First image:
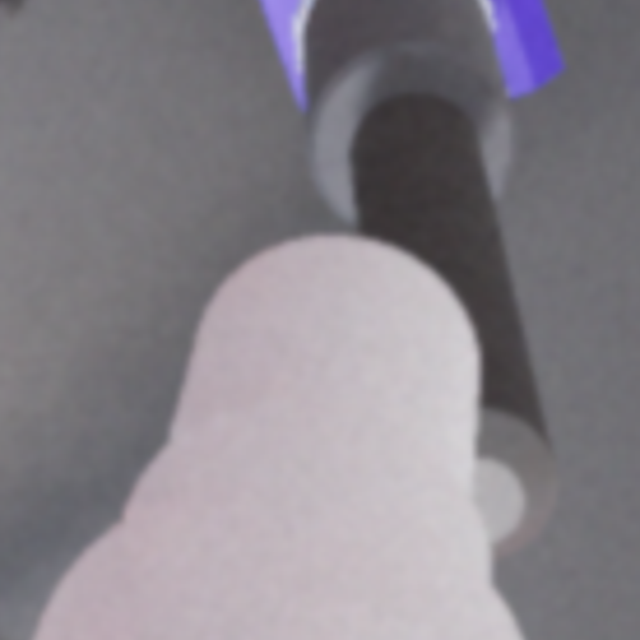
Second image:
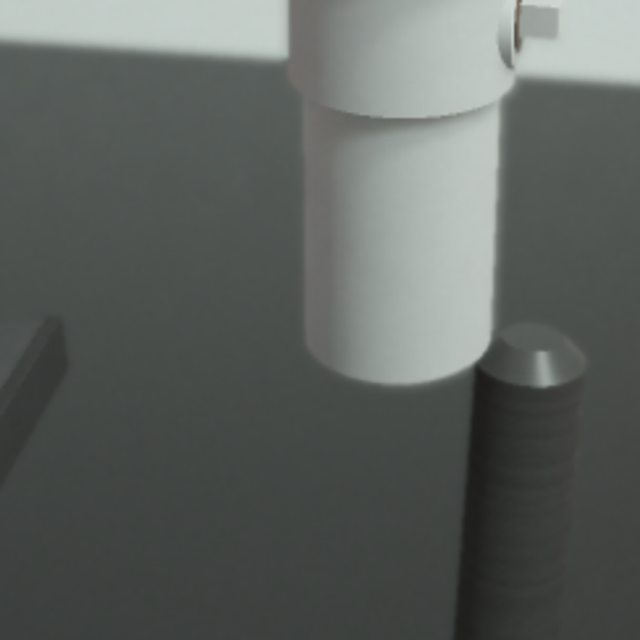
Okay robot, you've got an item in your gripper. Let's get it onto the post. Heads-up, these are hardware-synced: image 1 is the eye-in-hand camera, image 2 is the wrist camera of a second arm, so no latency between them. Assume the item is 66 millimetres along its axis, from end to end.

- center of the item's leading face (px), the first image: (335, 365)
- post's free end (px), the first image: (474, 502)
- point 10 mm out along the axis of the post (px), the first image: (489, 590)
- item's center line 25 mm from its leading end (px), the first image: (298, 593)
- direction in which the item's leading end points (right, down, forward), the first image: [0.13, -0.37, 0.92]
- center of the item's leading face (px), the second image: (398, 335)
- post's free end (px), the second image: (532, 336)
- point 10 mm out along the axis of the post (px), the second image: (542, 222)
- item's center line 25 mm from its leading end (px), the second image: (403, 40)
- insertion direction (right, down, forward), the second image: [-0.09, 0.96, 0.26]
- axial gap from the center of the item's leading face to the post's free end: 1 mm
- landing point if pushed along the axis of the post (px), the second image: (397, 344)
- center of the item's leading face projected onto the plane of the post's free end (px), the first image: (335, 359)
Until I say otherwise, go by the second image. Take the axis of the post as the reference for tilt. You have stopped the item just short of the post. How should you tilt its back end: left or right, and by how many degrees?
Right, 2°
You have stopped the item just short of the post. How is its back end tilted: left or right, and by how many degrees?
Left, 2°
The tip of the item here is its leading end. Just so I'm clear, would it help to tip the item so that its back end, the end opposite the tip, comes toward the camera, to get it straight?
No
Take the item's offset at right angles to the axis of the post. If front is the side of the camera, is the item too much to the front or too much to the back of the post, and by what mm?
Too much to the front, 3 mm.
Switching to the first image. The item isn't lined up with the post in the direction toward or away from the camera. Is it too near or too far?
Too near
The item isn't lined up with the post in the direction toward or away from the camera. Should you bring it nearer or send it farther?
Farther
